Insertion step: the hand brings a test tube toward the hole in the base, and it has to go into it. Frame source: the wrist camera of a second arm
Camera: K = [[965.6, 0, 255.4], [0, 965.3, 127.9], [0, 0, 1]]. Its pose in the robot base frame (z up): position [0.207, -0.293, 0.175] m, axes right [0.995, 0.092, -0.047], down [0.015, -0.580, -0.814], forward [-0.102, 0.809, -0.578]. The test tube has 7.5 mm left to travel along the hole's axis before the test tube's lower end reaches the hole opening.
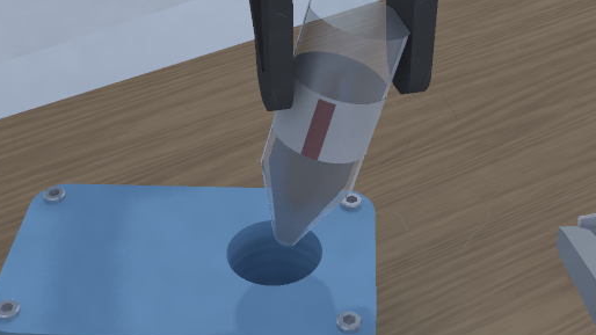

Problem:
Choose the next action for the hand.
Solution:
Tilt the test tube's back end 17° left and 4° to the near side, pivoting on its tip. Move the test tube 2.5 mm left and 4.3 mm to the far side. Then push it straight in.
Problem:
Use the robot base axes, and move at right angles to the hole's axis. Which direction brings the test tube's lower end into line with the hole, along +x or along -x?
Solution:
-x
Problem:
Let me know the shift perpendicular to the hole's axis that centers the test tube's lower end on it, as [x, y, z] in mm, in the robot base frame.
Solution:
[-2.9, 4.0, 0.0]
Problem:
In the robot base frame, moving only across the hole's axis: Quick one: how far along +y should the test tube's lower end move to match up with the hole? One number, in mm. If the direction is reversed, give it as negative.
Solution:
4.0
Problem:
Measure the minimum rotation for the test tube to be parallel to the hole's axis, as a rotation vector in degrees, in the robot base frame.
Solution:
[5, -16, 0]
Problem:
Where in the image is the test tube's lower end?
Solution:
[285, 238]
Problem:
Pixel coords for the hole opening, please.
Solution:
[274, 251]
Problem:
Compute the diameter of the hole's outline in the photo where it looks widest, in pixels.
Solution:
96 px
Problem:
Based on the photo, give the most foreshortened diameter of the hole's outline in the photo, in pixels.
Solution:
65 px
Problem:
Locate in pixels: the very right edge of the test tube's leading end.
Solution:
[296, 240]
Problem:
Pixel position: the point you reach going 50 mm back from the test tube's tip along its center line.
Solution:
[353, 35]
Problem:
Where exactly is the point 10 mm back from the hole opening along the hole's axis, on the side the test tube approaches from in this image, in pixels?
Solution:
[272, 217]
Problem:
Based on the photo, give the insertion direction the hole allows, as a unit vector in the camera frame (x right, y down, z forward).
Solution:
[0.05, 0.81, 0.58]
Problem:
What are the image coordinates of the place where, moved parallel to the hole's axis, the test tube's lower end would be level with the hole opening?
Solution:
[286, 264]
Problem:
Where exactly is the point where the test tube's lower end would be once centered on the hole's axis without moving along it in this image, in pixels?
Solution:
[273, 226]
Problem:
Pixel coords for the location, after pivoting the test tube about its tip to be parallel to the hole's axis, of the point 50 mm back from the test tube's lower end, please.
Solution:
[277, 37]
